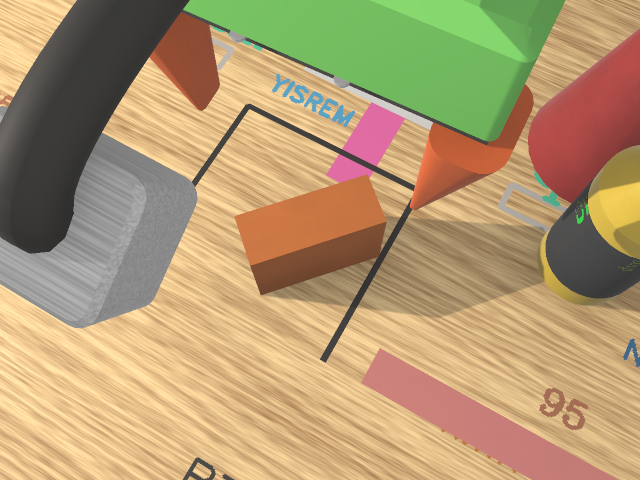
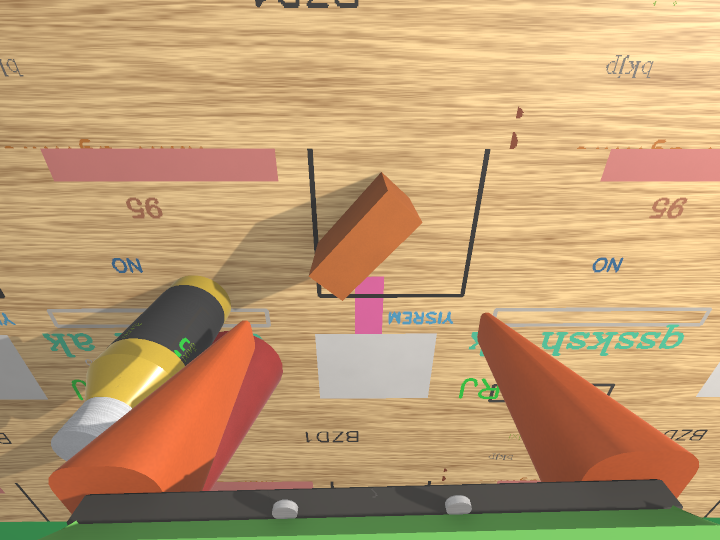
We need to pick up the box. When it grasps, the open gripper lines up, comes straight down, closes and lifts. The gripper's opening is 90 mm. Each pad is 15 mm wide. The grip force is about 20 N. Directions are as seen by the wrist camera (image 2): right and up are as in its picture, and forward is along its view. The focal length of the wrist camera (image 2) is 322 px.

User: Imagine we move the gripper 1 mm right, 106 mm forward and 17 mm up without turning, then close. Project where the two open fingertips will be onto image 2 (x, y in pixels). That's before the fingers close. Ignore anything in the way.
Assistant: (302, 281) and (425, 277)

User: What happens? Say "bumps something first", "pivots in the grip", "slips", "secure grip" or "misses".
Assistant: slips
